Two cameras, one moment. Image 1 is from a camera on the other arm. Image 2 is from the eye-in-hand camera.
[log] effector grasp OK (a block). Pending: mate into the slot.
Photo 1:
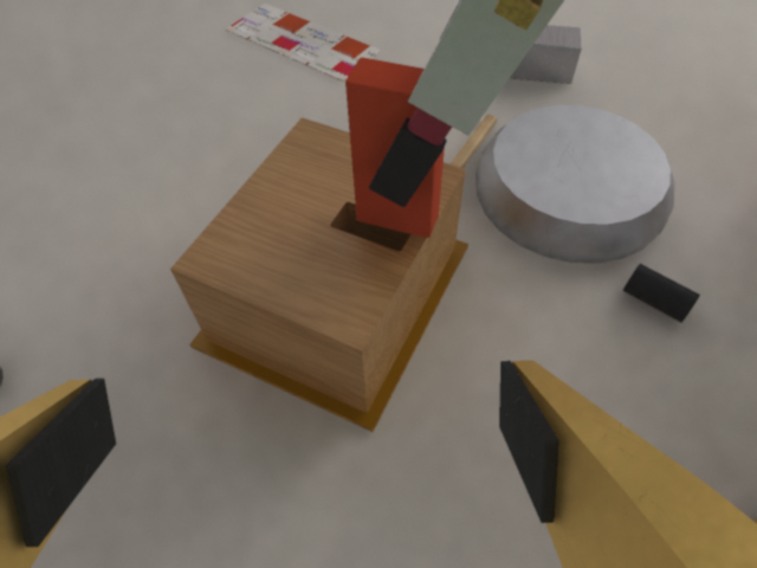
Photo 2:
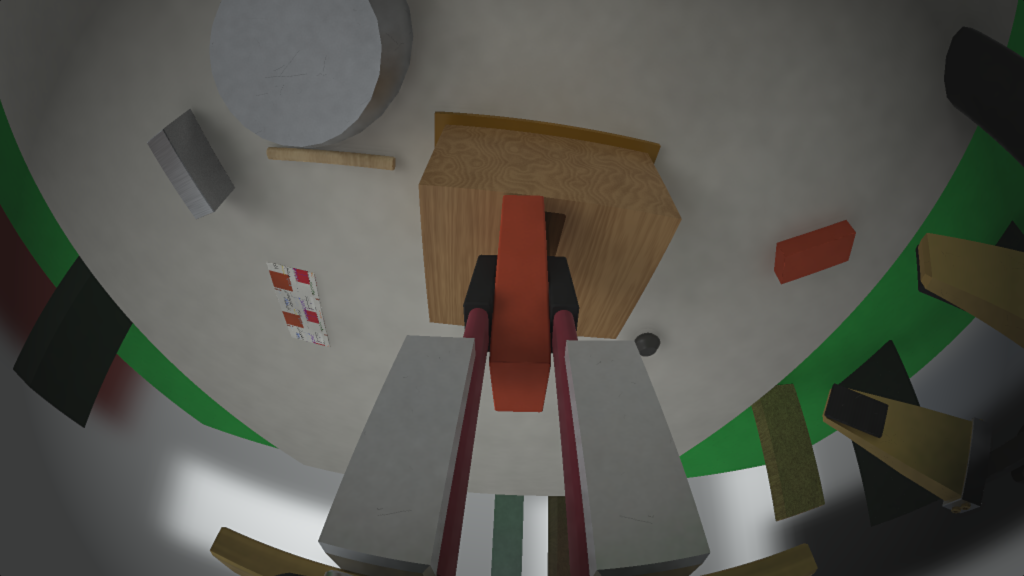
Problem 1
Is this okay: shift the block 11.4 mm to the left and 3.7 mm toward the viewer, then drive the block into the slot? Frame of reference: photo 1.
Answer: Not yet. Turn the block 7° clockwise, as seen from its tail end. Then make that move, and slide it straight in.
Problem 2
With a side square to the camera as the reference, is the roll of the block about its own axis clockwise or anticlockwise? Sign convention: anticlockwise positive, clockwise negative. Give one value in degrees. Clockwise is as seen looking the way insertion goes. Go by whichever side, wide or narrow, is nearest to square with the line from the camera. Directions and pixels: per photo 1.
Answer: -18
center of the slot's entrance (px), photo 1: (372, 225)
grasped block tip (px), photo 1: (397, 217)
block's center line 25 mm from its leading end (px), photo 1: (397, 176)
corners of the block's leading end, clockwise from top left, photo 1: (368, 196), (439, 213), (429, 239), (356, 220)
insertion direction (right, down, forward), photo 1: [0.02, 0.58, 0.81]
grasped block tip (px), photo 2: (522, 228)
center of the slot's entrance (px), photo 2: (539, 243)
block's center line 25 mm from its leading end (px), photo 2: (521, 272)
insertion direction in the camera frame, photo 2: [0.03, -0.75, 0.66]
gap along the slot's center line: 1.5 mm
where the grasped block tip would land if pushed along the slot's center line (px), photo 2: (522, 226)
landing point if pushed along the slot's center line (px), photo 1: (397, 219)
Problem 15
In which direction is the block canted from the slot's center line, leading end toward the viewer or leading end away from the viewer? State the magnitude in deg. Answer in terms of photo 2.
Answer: 1° toward
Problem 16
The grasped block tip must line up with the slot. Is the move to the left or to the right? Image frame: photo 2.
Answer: right
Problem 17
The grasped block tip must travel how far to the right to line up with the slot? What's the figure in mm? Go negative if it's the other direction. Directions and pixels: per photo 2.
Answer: +6.9
